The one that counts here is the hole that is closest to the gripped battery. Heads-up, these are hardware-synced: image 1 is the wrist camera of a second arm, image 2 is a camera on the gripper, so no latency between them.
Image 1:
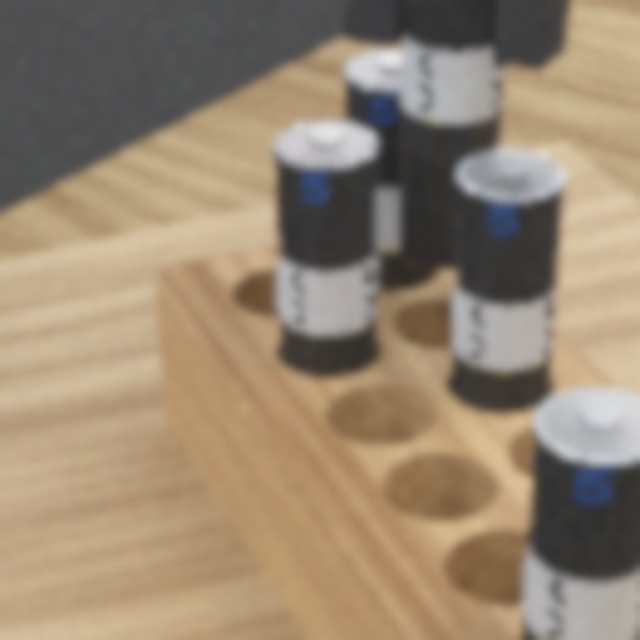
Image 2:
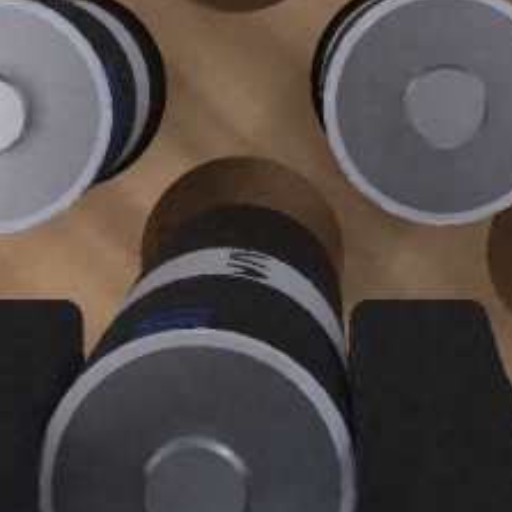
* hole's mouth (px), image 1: (442, 323)
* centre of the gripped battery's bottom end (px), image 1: (446, 248)
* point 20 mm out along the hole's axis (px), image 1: (446, 204)
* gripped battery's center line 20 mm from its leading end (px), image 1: (451, 123)
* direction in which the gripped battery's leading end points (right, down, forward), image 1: [0.01, 0.80, 0.60]
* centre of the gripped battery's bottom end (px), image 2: (240, 302)
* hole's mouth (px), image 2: (242, 257)
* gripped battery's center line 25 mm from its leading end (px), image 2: (223, 374)
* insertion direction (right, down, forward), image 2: [0.00, -0.07, 1.00]
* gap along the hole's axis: 12 mm
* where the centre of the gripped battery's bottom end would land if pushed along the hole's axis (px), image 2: (246, 278)
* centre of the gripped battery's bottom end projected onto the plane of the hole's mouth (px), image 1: (444, 317)
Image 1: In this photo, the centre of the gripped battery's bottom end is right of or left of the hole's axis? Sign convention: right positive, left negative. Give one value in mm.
0
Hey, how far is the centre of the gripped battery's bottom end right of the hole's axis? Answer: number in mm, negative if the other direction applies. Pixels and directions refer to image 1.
0
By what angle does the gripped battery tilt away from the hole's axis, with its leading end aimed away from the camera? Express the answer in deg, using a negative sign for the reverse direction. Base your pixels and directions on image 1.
0
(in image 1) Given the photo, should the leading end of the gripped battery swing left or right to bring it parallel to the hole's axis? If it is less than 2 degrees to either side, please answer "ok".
ok
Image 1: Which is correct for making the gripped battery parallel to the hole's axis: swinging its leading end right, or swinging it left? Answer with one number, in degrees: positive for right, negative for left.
0
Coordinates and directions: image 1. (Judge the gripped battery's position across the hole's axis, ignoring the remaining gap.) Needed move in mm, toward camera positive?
2 mm
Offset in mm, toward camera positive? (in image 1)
-2 mm
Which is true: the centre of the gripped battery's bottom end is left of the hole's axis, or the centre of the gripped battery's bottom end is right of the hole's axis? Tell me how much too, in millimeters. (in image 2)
0 mm
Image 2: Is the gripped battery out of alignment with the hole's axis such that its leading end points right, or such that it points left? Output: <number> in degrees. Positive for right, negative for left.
0
